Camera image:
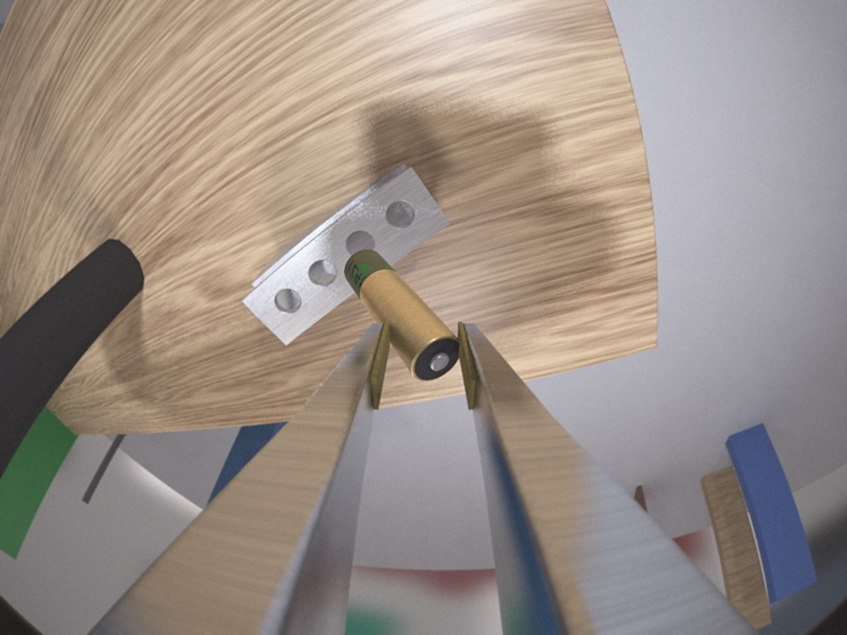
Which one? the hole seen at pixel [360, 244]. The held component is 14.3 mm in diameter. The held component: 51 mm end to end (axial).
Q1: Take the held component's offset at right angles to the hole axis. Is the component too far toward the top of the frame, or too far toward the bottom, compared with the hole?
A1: Too far toward the top
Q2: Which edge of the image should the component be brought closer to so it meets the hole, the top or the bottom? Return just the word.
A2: bottom
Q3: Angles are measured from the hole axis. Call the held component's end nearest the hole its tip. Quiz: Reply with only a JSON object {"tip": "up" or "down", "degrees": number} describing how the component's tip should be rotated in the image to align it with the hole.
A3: {"tip": "down", "degrees": 9}
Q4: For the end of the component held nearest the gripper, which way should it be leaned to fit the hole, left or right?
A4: left
